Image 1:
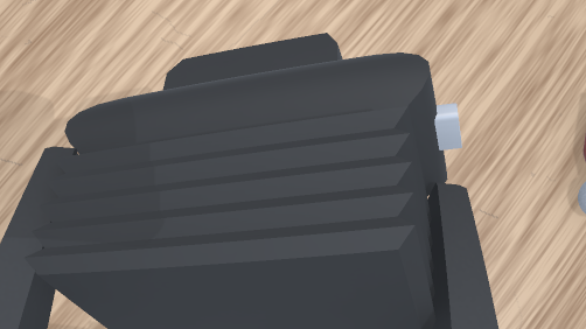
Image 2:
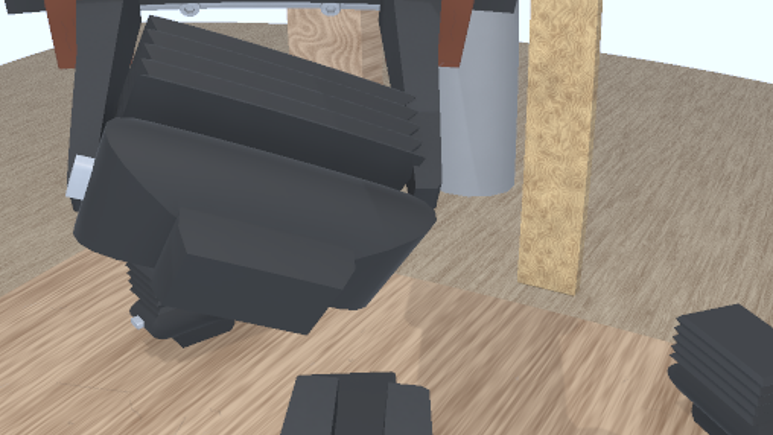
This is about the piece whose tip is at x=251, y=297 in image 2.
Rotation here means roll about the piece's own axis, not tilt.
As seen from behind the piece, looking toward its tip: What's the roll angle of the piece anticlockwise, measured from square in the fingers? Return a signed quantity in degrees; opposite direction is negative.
21.3
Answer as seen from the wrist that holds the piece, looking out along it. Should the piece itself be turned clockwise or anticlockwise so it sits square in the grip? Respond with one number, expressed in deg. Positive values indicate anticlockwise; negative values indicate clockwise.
-21.3
